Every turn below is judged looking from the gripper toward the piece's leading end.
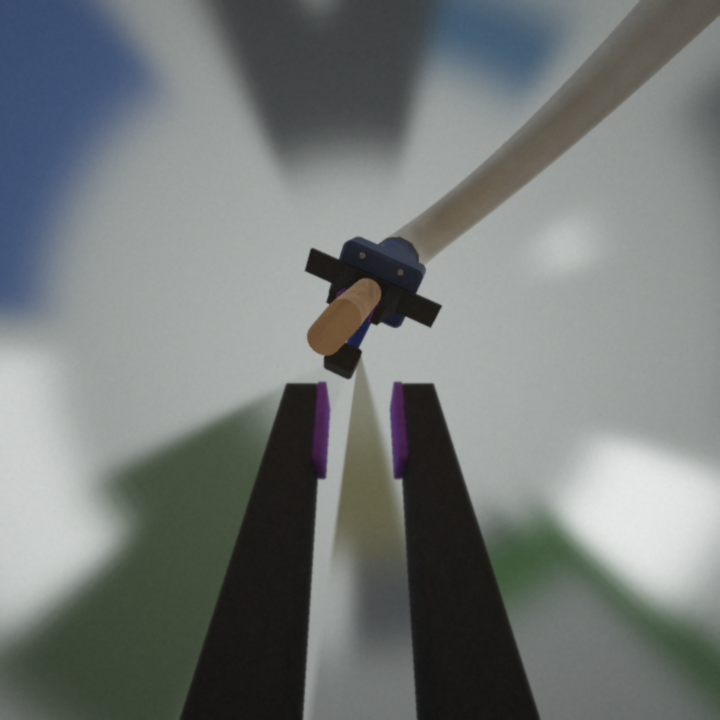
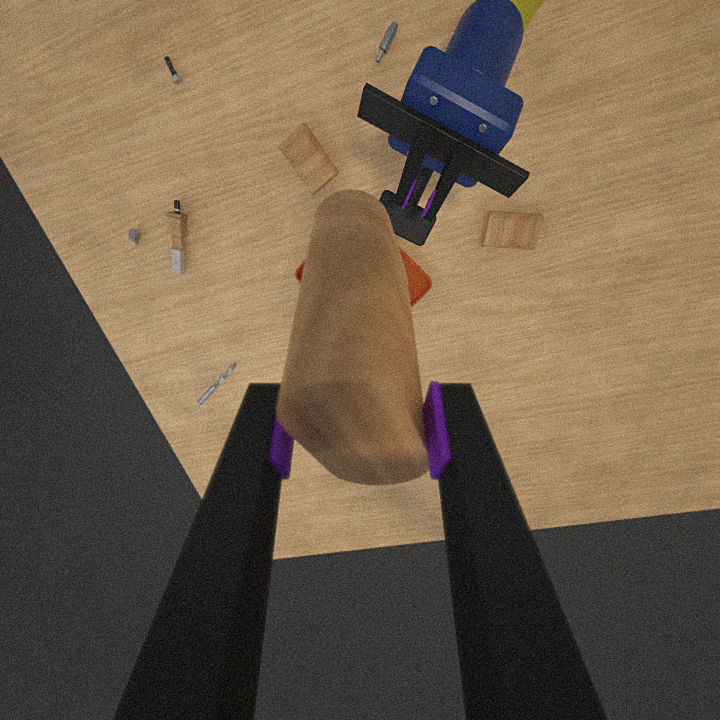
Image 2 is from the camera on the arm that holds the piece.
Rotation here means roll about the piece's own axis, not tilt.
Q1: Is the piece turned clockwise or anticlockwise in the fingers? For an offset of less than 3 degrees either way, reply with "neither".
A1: Anticlockwise
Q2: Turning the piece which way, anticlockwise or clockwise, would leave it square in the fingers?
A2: Clockwise
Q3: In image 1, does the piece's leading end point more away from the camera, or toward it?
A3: Toward
